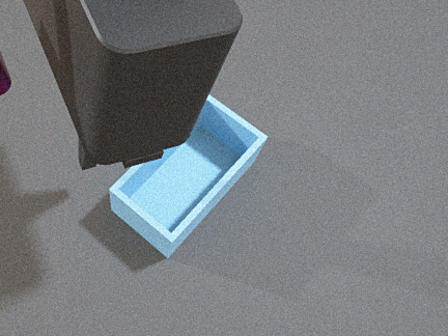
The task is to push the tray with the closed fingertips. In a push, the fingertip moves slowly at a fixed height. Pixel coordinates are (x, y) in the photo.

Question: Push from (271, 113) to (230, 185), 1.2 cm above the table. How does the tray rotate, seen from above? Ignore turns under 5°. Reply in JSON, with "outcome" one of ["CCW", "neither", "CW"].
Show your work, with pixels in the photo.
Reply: In the photo, it goes mostly down.
The center of mass is at (186, 177).
The push's line passes right of the center of mass.
Pushing down, right of the center of mass, turns it clockwise.
Answer: {"outcome": "CW"}
